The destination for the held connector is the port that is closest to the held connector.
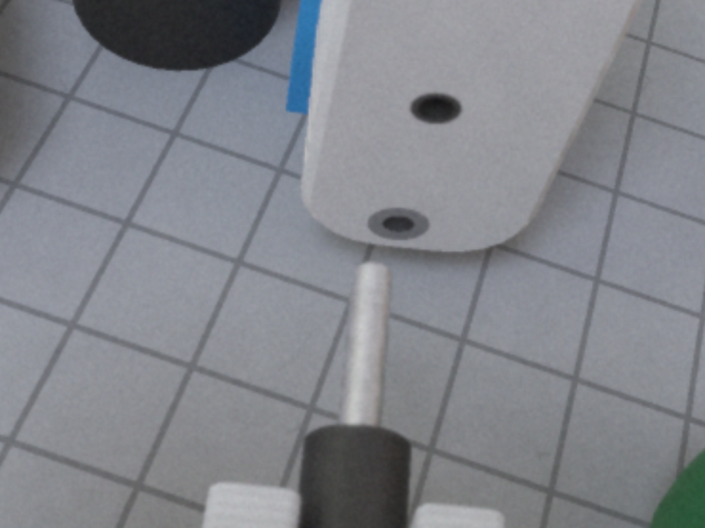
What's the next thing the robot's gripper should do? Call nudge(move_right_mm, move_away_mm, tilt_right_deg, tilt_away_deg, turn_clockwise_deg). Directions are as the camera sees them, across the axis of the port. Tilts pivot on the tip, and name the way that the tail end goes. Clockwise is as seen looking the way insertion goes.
nudge(6.1, 5.7, 2, 1, 0)

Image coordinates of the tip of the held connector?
(373, 269)

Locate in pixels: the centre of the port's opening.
(436, 108)

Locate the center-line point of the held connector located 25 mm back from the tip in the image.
(350, 524)

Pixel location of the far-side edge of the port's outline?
(435, 119)

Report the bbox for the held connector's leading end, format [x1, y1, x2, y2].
[359, 262, 387, 276]

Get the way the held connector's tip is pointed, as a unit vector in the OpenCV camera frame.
[0.04, -0.79, 0.62]

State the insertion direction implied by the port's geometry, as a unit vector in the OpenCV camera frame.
[0.00, -0.80, 0.60]

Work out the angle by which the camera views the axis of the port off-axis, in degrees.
53 degrees

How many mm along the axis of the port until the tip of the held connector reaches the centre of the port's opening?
24.3 mm

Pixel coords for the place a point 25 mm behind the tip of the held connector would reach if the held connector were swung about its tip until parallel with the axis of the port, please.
(360, 526)

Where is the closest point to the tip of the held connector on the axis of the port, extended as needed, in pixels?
(433, 298)

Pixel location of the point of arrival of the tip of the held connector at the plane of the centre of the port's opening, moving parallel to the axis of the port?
(382, 76)
